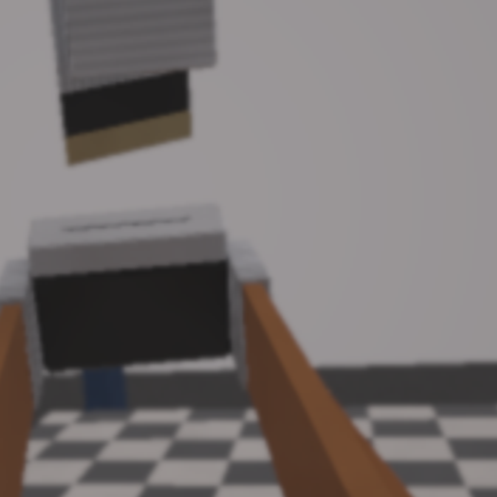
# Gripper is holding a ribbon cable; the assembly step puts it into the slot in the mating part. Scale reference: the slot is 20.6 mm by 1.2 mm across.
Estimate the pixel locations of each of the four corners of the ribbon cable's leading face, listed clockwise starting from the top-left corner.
(69, 165), (188, 136), (190, 137), (70, 166)
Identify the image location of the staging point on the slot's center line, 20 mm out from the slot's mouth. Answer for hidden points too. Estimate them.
(115, 104)
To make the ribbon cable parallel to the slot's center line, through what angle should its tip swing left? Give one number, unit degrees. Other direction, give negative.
0
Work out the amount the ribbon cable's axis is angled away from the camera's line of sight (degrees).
74 deg
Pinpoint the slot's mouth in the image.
(125, 224)
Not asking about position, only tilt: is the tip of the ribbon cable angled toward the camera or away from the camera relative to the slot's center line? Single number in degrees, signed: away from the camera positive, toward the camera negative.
-3
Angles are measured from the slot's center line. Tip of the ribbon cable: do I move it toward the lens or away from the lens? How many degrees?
Away from the lens, 3°
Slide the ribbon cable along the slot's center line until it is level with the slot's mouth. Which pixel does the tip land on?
(140, 256)
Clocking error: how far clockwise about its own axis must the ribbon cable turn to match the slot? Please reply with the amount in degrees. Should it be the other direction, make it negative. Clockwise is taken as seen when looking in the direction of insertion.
27
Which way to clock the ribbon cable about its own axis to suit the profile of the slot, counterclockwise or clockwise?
Clockwise
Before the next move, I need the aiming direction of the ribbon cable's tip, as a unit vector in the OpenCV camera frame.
[0.09, 0.94, 0.33]
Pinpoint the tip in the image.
(132, 150)
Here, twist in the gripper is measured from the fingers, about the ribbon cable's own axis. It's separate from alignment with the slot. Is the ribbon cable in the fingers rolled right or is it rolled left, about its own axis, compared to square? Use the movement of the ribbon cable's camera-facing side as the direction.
Right
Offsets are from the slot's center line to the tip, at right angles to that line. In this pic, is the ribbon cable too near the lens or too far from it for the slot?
Too near
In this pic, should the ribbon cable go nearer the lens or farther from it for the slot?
Farther
